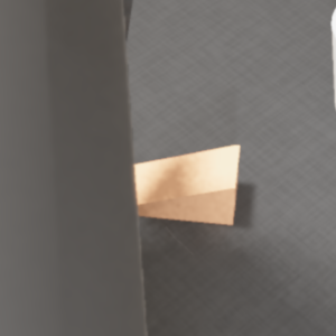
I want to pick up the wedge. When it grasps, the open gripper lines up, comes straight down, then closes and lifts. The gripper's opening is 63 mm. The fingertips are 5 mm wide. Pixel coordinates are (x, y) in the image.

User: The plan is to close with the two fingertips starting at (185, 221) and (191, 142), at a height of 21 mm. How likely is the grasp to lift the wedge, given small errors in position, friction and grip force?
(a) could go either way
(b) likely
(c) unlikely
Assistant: b
